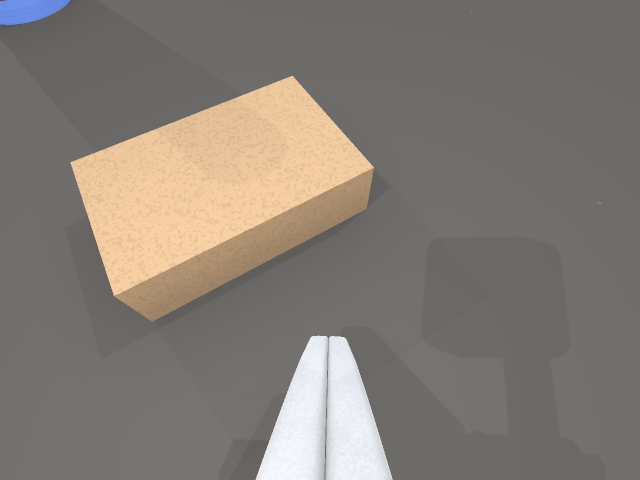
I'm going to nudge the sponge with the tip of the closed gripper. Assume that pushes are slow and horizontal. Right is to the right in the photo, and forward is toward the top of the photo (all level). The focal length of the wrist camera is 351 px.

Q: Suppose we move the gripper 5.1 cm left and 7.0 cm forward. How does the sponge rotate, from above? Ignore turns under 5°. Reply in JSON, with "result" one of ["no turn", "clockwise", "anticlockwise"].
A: {"result": "clockwise"}
